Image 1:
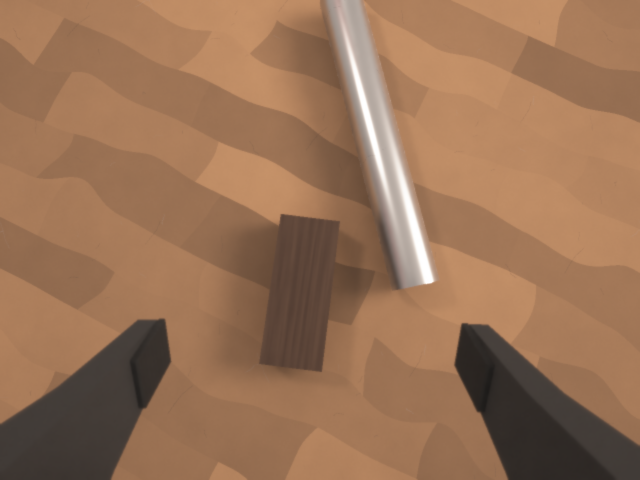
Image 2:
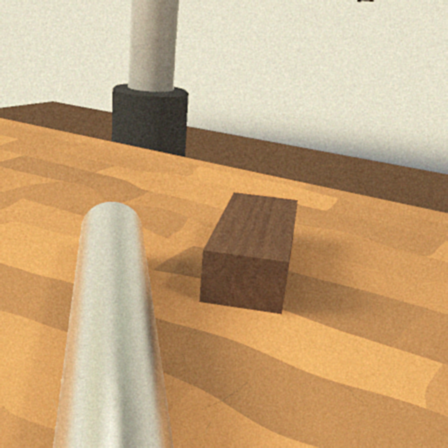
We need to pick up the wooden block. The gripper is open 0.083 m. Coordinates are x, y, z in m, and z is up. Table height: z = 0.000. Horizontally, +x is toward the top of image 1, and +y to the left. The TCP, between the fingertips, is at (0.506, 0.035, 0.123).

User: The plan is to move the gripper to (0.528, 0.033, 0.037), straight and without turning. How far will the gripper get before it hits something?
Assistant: All the way

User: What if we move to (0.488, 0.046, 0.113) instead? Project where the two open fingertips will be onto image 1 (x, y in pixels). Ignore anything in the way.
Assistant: (139, 396) and (410, 400)

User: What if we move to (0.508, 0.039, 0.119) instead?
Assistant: (159, 331) and (436, 335)
